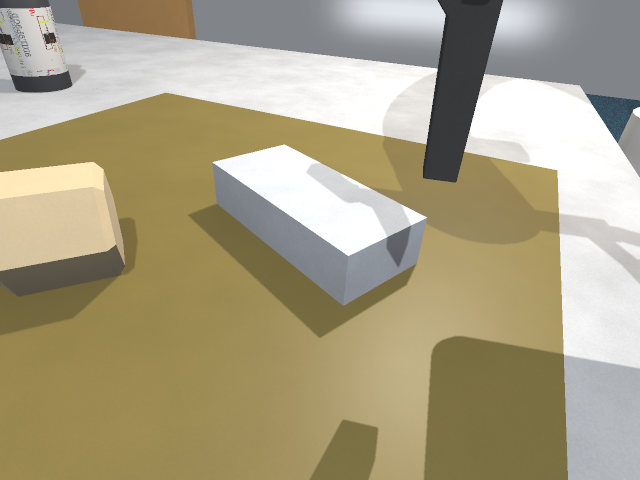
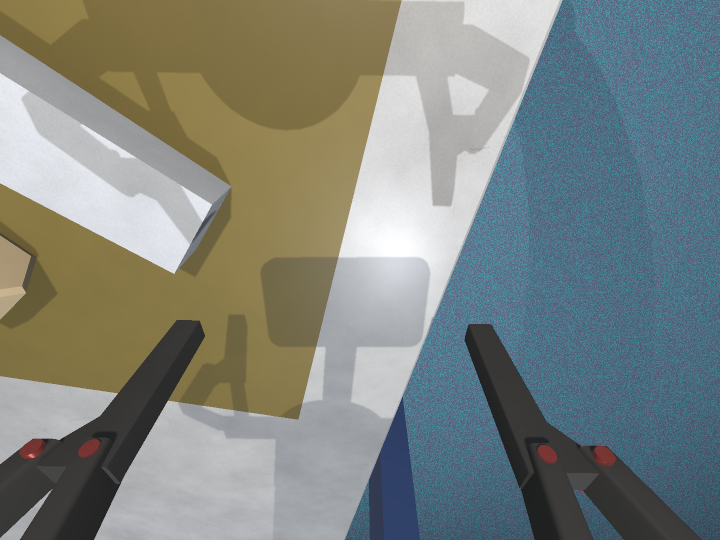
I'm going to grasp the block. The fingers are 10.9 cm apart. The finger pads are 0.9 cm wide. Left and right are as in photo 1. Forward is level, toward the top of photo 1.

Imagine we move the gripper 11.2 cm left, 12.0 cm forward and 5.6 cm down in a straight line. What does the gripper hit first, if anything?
The block
